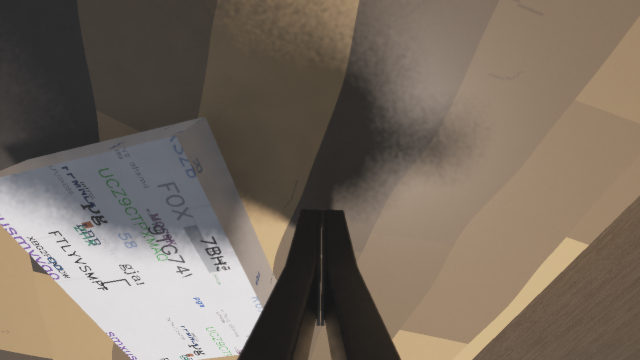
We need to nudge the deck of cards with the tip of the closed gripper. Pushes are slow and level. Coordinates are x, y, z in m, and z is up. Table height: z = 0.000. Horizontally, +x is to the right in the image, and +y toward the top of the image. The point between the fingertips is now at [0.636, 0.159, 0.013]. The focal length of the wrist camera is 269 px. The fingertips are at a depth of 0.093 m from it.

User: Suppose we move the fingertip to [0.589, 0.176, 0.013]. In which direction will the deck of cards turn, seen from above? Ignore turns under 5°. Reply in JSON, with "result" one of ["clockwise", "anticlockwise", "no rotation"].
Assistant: {"result": "anticlockwise"}
